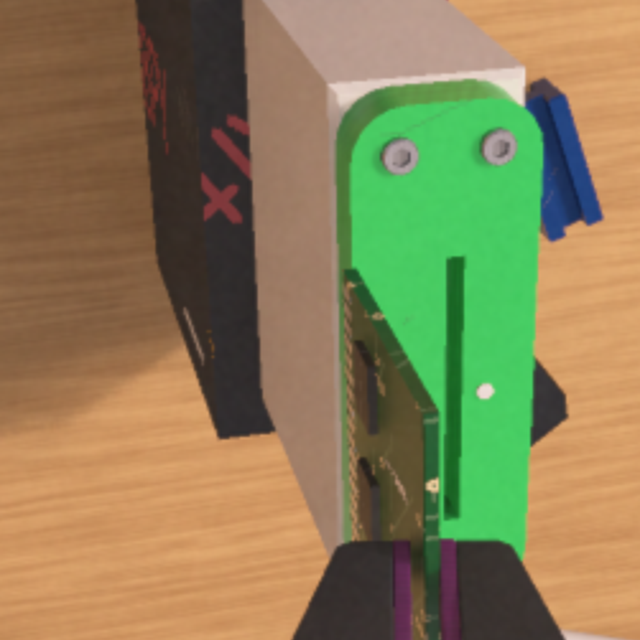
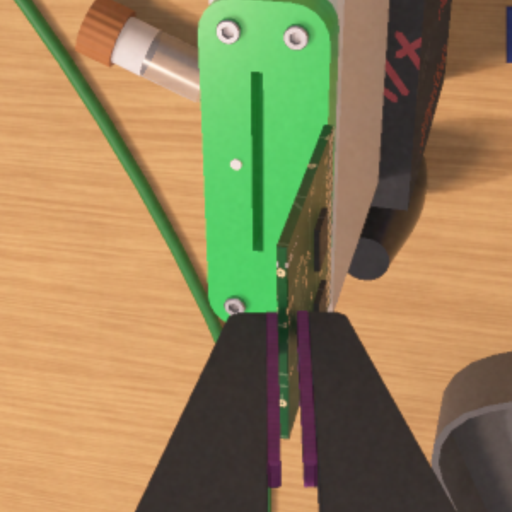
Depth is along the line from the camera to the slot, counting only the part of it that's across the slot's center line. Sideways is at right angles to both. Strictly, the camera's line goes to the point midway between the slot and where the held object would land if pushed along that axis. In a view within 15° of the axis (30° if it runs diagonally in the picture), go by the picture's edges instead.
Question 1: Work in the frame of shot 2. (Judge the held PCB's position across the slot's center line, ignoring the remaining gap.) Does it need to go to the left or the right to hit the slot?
left

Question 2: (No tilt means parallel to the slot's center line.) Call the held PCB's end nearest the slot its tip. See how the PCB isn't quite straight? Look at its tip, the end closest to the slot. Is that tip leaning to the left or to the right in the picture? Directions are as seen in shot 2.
Left

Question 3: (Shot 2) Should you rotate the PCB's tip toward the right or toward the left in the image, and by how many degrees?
Toward the right, 2°
